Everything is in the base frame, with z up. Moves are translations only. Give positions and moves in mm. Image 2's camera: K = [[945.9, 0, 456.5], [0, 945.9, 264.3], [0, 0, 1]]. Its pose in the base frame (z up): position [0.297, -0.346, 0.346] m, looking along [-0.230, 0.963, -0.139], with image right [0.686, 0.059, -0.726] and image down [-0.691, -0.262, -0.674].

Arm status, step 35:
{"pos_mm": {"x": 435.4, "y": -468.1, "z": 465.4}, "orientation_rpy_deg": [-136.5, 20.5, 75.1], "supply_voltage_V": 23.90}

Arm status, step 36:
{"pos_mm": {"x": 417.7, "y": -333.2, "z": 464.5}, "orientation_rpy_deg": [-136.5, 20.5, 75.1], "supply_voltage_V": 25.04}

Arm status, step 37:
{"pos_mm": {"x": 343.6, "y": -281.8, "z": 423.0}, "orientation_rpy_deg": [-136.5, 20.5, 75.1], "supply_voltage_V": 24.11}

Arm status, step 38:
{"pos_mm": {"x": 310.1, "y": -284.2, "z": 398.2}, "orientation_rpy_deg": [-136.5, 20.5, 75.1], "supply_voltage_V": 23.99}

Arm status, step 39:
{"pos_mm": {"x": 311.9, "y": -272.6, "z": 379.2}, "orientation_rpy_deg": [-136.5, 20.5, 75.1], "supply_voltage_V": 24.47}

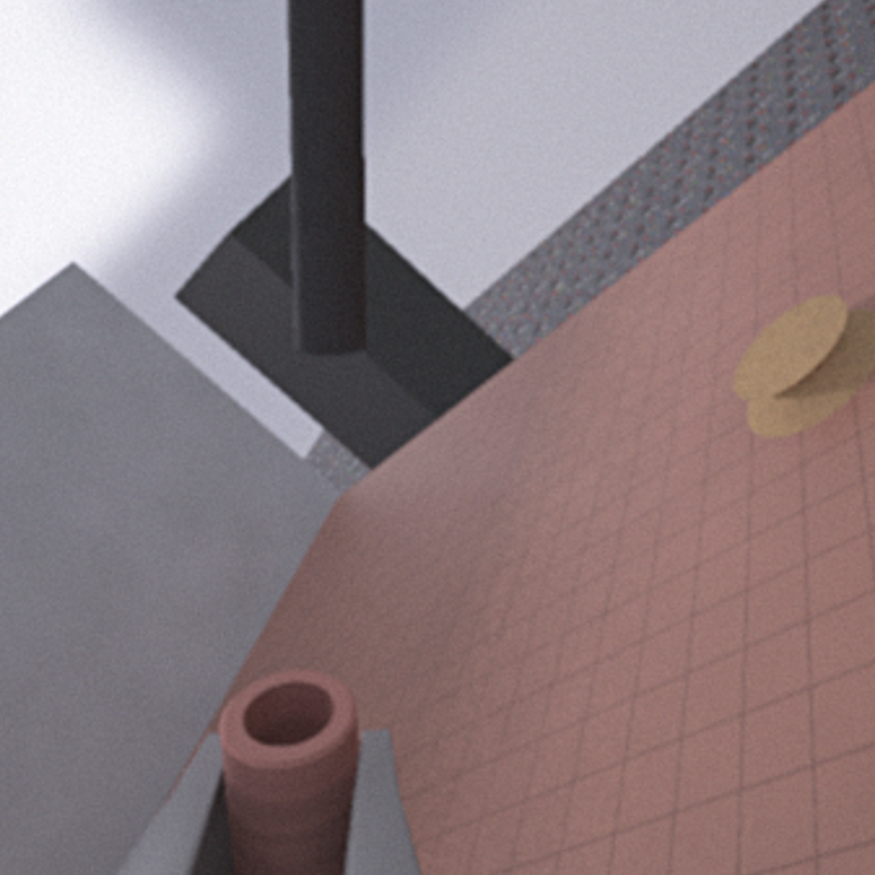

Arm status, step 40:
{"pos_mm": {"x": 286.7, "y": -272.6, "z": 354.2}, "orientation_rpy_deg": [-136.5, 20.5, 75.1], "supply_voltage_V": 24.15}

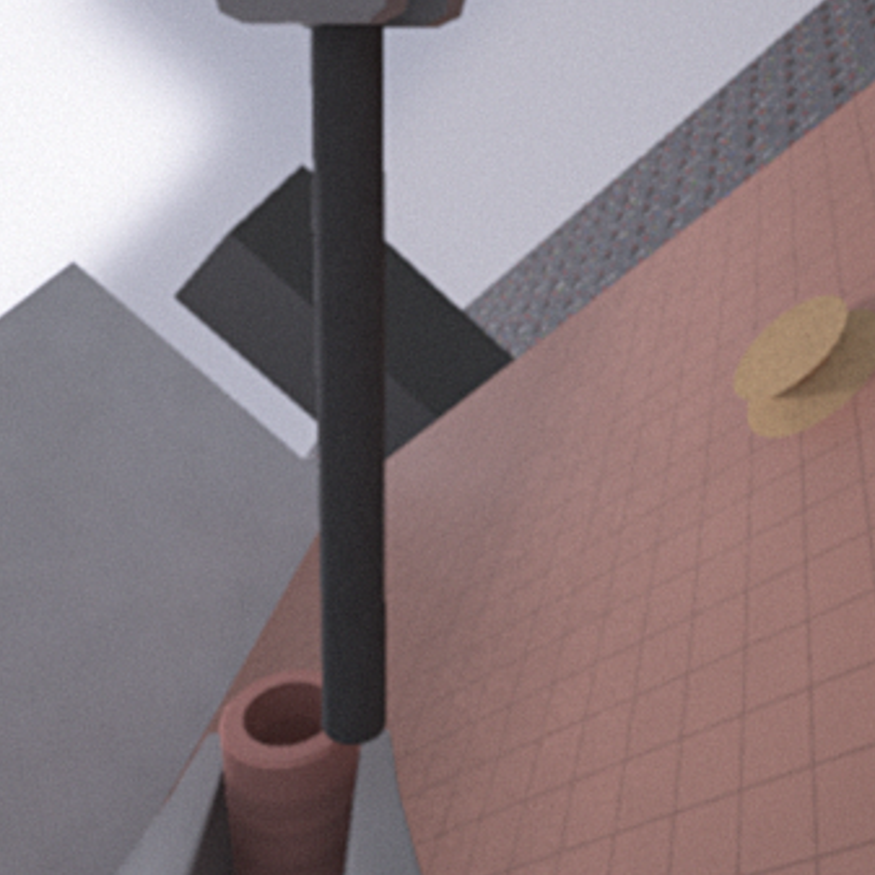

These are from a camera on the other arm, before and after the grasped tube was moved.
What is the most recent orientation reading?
[-136.5, 20.5, 75.1]

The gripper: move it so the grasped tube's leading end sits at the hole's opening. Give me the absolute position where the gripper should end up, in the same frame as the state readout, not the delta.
{"x": 279.6, "y": -268.1, "z": 357.3}
